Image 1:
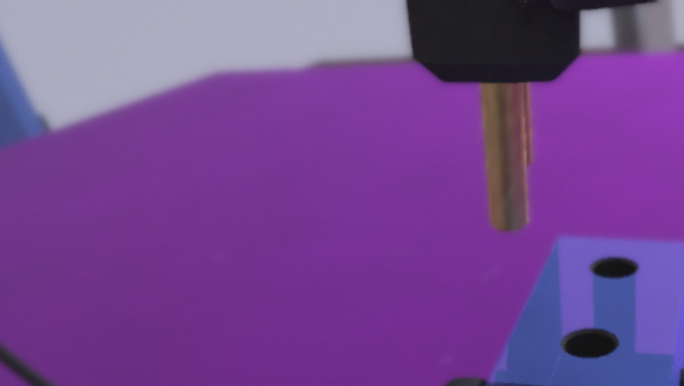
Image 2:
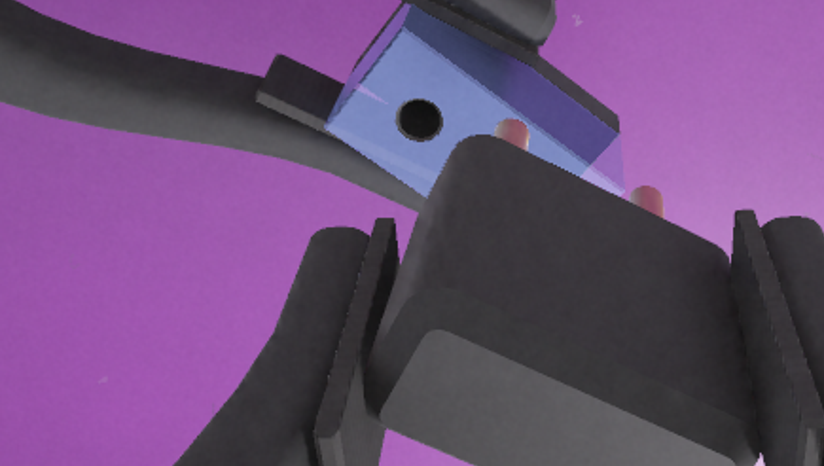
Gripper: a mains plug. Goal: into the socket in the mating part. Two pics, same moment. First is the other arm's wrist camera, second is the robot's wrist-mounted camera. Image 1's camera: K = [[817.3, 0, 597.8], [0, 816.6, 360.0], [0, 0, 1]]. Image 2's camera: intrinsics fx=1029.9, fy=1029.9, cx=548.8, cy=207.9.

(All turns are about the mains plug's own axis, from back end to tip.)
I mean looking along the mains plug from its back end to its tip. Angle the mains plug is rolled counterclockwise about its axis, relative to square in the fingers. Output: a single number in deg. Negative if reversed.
-29
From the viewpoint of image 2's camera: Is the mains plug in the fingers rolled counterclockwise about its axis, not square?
No
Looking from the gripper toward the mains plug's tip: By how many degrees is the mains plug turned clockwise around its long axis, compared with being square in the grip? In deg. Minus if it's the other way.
29
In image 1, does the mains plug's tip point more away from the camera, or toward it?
Away
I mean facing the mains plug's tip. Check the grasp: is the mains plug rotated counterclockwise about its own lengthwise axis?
Yes
